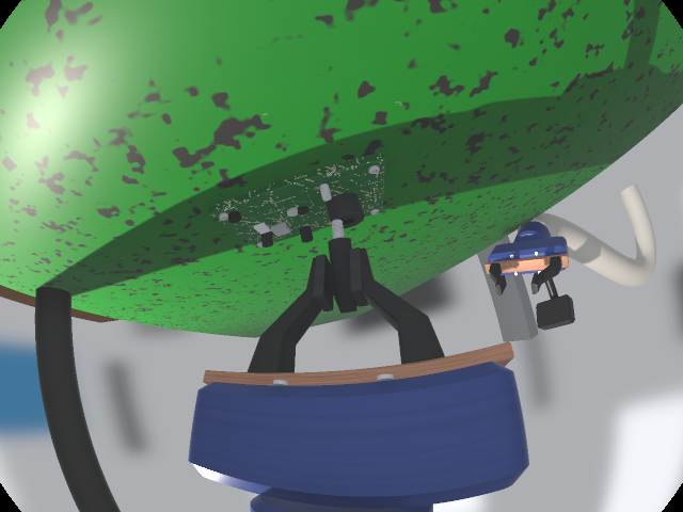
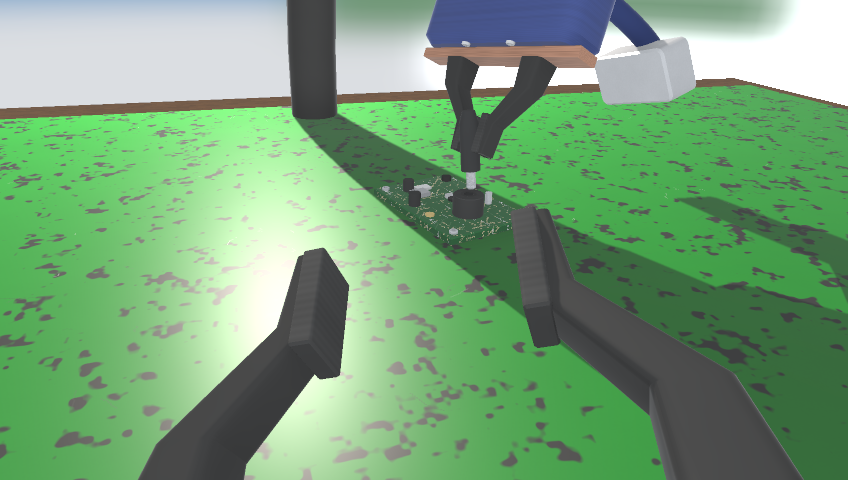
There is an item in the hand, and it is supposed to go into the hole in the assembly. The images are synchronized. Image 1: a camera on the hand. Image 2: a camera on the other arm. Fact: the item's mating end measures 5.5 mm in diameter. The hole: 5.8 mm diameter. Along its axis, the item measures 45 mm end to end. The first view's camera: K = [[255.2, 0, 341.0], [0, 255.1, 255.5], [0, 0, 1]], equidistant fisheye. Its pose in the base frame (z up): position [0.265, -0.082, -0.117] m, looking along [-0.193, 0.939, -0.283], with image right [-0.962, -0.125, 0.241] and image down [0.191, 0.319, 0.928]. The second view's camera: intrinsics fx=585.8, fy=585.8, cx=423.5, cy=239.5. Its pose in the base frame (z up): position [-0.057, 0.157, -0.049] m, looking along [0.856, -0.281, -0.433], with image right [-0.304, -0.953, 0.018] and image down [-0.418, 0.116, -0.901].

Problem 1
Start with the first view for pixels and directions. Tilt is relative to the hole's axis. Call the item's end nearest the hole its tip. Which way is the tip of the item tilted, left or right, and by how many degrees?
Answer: Right, 7 degrees
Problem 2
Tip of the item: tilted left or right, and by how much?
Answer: Right by 7°
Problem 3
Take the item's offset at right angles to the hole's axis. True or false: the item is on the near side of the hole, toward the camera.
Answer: True
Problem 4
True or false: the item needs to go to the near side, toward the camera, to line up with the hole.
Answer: False
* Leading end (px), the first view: [336, 220]
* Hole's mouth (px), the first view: [348, 221]
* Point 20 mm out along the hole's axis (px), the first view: [358, 257]
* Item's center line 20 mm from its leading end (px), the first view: [341, 259]
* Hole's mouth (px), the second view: [468, 193]
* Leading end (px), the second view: [471, 188]
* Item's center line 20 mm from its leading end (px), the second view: [470, 154]
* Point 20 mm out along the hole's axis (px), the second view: [470, 160]
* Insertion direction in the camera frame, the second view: [-0.02, 0.90, 0.43]
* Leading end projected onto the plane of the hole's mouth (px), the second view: [471, 189]
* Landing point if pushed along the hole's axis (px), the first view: [336, 219]
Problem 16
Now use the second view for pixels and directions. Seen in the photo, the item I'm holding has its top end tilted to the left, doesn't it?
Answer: Yes
